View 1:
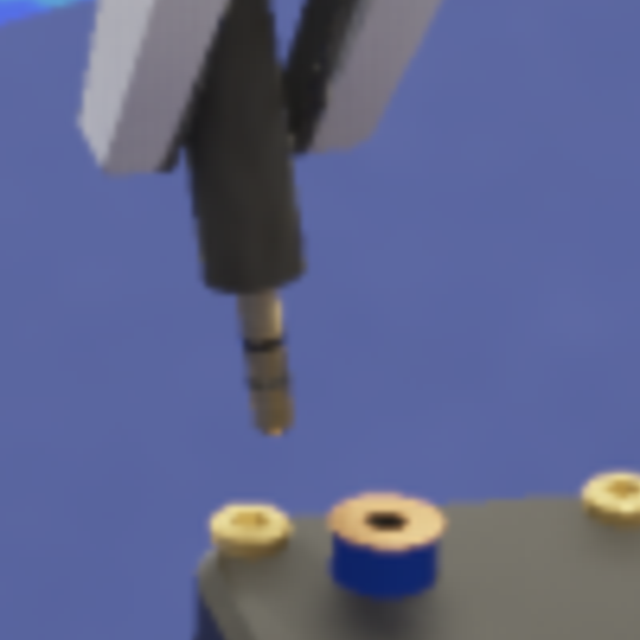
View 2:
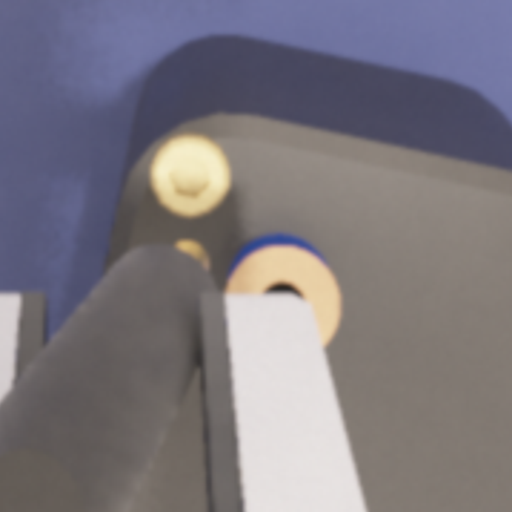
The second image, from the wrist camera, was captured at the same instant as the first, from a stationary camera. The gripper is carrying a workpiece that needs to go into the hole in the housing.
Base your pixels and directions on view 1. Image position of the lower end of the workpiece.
(275, 428)

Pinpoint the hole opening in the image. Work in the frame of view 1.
(386, 521)

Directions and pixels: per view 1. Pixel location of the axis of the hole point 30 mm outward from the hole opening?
(403, 185)

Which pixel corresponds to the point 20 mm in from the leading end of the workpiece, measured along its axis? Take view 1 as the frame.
(245, 204)

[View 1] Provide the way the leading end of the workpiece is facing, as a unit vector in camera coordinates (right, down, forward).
[0.18, 0.89, 0.42]

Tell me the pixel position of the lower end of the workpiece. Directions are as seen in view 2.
(188, 263)

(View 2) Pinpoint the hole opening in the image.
(282, 304)

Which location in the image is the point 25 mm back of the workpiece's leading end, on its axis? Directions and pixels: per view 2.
(133, 346)

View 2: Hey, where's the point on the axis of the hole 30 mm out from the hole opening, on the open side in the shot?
(304, 456)

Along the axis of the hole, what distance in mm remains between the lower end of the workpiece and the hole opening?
7 mm

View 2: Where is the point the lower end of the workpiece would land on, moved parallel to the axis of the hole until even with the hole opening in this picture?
(188, 235)

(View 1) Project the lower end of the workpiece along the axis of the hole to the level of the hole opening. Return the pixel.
(272, 509)

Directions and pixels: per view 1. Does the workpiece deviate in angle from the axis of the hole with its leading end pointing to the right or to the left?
right

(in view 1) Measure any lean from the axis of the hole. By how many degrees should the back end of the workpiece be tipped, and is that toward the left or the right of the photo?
9.0°, toward the right.

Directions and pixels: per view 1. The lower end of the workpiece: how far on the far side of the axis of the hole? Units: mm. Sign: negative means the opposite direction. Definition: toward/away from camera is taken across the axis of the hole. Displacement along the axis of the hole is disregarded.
1

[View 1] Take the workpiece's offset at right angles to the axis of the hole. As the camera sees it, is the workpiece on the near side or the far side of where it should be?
the far side
